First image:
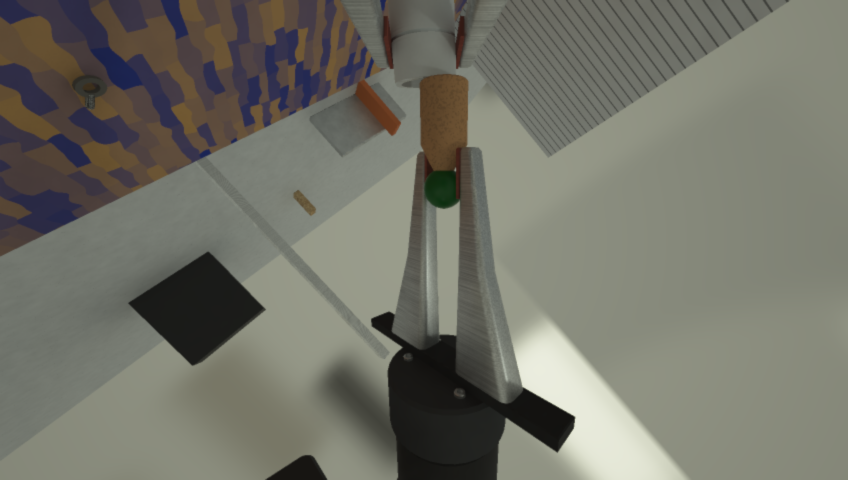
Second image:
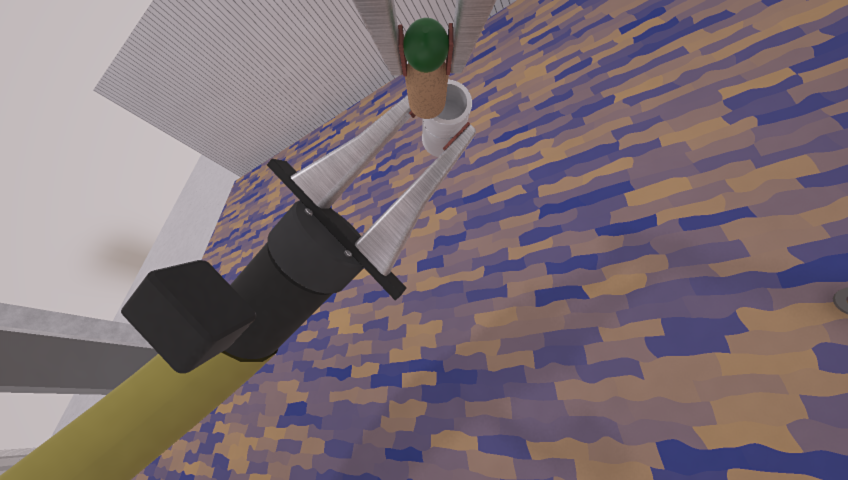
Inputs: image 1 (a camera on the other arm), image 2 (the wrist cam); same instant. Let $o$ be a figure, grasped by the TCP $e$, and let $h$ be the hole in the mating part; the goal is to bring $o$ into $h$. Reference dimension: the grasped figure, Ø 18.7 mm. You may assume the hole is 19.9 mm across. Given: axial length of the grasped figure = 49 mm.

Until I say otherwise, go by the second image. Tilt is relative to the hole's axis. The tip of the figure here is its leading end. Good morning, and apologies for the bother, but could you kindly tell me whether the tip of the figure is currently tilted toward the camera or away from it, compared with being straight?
Away
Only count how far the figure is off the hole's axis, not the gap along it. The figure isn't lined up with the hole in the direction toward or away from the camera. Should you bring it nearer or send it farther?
Farther
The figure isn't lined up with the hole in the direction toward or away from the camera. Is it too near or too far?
Too near
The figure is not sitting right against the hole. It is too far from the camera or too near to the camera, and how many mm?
Too near to the camera, by 1.9 mm.
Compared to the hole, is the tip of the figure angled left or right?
Right.
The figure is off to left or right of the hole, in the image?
Left
